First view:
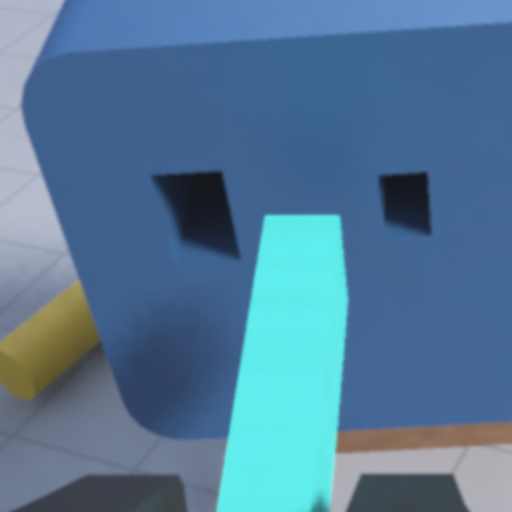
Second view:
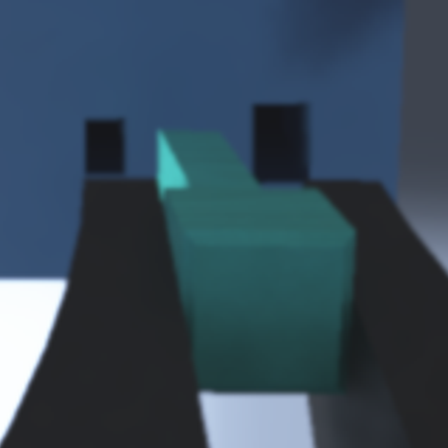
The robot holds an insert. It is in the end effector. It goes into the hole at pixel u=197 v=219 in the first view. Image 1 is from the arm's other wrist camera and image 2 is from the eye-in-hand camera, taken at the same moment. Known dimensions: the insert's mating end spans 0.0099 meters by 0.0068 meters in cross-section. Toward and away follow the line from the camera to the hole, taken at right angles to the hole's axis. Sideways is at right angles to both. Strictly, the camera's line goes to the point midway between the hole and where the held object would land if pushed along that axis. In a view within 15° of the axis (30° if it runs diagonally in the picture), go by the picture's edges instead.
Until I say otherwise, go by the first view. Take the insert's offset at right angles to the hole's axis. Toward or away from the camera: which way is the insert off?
Toward the camera
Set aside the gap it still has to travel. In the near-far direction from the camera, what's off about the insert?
It's too near the camera.
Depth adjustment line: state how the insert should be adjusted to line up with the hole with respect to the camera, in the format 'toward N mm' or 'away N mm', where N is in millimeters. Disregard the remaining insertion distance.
away 4.3 mm
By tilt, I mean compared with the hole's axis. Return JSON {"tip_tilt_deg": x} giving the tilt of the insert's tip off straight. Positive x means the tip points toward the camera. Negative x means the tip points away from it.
{"tip_tilt_deg": 5}
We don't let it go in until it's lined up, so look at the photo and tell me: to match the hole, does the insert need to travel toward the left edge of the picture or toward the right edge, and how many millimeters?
Toward the left edge, 11.2 mm
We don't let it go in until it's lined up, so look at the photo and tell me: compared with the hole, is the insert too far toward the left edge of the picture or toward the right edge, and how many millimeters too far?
Toward the right edge, 11.2 mm
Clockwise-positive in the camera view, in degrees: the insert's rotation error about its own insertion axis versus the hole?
2°
